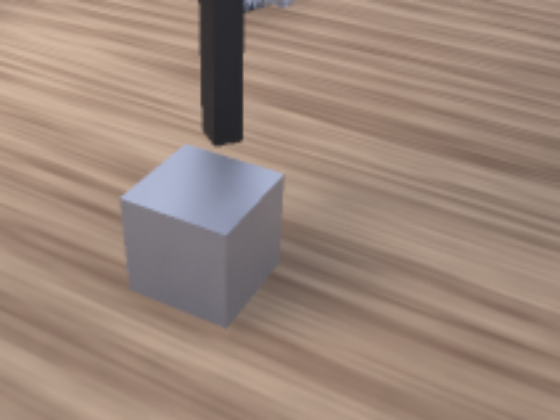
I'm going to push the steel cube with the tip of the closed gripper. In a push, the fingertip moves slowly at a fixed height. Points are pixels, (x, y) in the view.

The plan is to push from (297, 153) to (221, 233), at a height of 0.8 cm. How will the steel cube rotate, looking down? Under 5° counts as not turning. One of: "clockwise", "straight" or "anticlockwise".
straight
